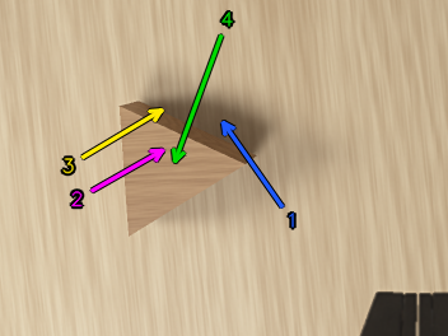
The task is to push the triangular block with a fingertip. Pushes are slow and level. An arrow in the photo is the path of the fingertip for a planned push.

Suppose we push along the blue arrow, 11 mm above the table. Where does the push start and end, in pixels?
From [281, 206] to [223, 122]

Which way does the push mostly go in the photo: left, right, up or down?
up

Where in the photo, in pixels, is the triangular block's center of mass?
[173, 164]

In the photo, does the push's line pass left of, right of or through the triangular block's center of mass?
Right of it

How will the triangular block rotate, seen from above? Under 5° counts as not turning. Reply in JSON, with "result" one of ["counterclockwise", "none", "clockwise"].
{"result": "counterclockwise"}
